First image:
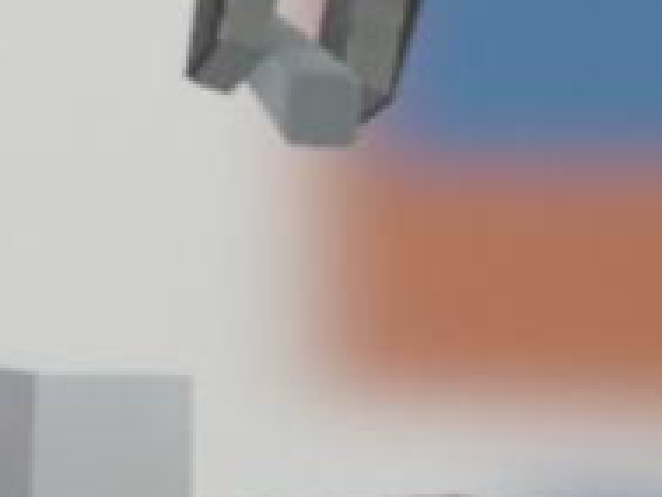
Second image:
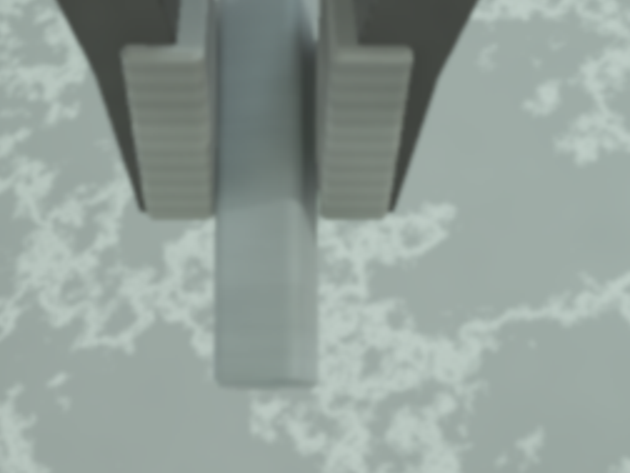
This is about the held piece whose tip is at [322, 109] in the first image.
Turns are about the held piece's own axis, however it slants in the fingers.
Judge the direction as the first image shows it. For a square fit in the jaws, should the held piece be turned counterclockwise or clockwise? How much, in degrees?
clockwise, 16°

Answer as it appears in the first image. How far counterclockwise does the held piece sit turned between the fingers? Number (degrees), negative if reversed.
16
